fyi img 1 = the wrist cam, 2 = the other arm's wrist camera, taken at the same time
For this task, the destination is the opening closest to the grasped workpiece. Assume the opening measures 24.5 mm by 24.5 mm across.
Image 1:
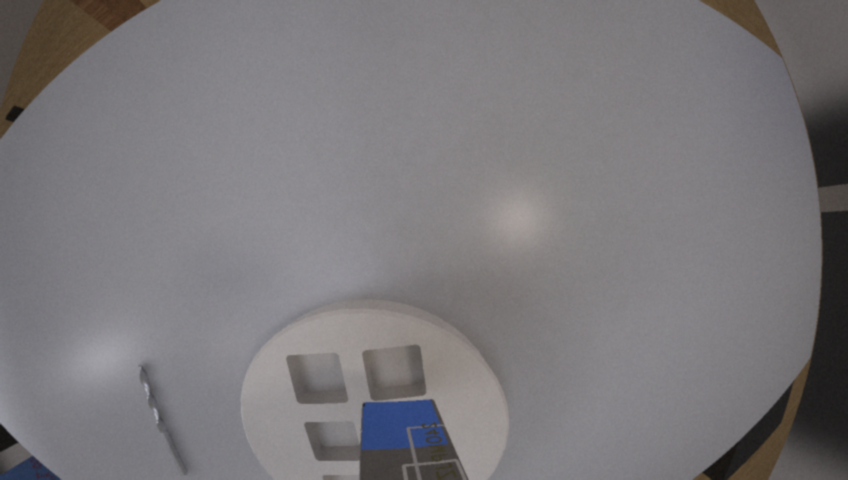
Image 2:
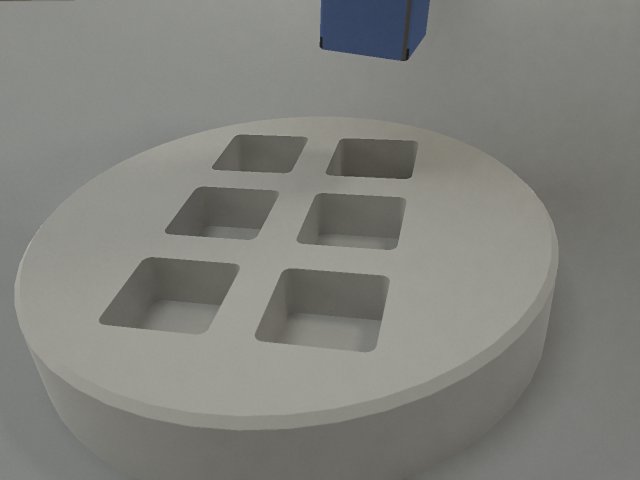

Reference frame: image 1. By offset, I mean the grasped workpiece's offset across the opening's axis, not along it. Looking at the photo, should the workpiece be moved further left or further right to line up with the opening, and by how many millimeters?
Further left, 2.3 mm
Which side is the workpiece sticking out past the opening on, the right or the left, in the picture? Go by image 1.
right
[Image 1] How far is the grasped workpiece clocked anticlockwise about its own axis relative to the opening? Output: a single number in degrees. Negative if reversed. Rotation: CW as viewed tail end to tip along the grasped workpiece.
-7
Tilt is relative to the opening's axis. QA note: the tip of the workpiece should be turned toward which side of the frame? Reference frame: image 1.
Right
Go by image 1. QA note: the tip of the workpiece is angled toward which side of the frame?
Left
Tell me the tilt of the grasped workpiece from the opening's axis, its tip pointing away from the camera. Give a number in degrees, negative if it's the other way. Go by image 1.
1
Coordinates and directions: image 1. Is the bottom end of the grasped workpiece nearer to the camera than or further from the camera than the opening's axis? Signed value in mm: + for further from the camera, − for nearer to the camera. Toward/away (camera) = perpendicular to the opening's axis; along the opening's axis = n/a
4.5
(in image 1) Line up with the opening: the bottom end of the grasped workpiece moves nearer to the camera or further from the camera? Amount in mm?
4.5 mm nearer
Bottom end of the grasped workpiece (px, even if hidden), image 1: (399, 429)
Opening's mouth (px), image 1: (394, 374)
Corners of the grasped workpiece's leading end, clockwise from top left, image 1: (363, 402), (433, 399), (432, 452), (367, 455)
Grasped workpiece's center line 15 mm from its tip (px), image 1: (404, 457)
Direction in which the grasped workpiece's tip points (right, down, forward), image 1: [-0.16, 0.02, 0.99]
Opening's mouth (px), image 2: (373, 157)
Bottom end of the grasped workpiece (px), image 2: (374, 41)
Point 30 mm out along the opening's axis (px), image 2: (371, 56)
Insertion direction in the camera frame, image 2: [0.06, 0.83, 0.56]
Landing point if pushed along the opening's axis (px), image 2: (376, 165)
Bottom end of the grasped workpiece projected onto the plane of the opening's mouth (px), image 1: (399, 383)
